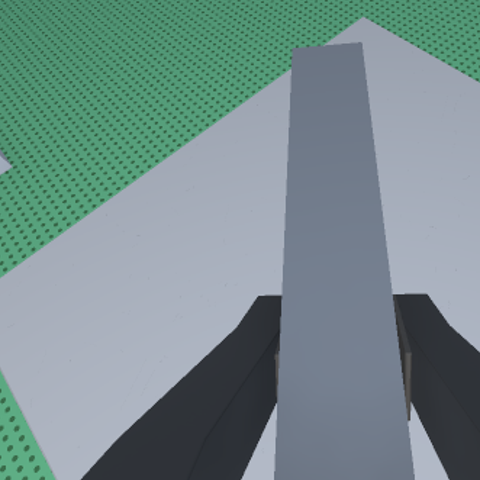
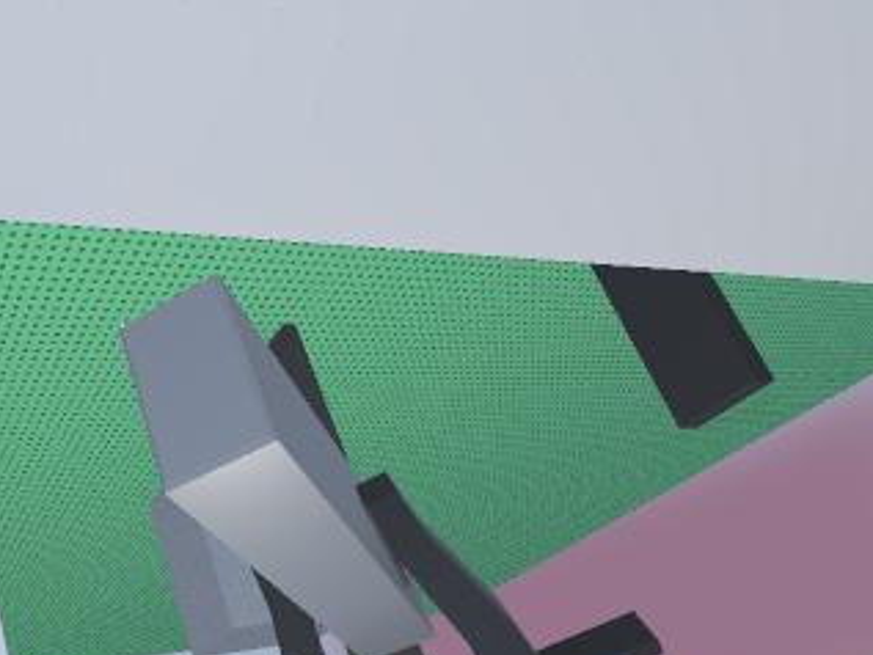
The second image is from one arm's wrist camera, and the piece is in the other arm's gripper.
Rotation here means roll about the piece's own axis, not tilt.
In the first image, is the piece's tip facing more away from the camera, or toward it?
Away
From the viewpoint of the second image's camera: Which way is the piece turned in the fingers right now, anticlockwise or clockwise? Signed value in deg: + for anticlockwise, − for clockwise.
-4
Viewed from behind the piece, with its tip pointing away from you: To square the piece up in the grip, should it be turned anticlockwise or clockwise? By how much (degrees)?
4° clockwise
